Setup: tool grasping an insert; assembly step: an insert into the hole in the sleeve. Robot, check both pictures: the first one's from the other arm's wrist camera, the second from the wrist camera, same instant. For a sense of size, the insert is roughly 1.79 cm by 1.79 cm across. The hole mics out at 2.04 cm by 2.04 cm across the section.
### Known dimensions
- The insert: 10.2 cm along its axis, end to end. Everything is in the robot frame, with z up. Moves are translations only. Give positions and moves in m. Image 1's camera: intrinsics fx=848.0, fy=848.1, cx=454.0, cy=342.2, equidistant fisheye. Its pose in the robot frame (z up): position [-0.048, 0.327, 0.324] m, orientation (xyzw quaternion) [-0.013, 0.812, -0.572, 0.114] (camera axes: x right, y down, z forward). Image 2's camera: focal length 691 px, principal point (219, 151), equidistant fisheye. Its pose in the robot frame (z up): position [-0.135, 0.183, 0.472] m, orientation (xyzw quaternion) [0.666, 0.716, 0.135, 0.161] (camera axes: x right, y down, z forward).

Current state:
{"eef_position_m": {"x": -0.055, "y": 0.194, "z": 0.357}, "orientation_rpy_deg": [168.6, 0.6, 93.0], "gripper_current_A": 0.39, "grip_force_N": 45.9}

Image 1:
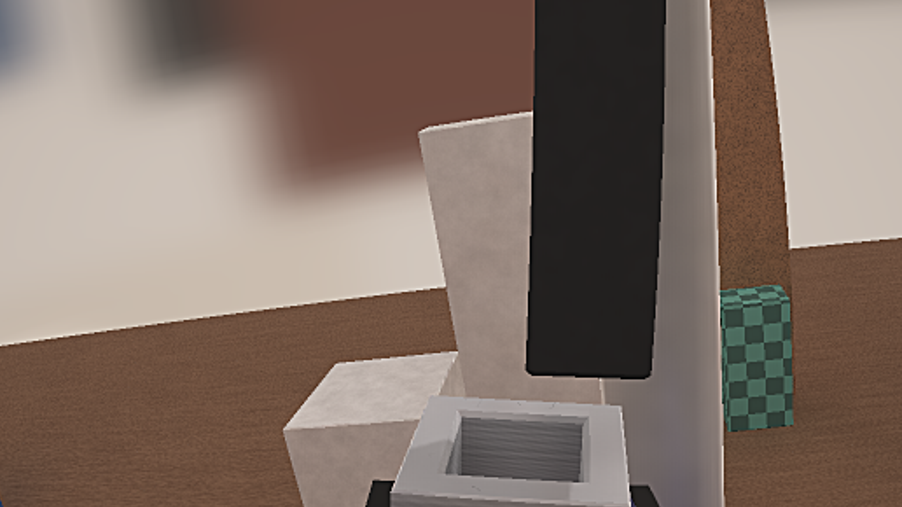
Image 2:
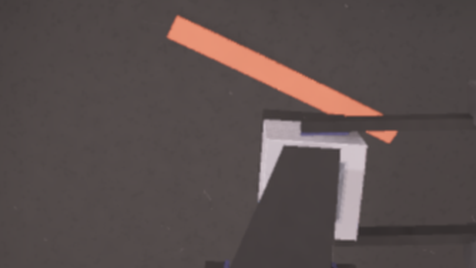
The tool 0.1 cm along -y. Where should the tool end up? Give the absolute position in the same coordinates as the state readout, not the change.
{"x": -0.055, "y": 0.193, "z": 0.357}
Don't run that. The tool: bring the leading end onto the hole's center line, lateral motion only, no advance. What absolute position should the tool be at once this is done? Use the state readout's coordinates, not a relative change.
{"x": -0.046, "y": 0.197, "z": 0.359}
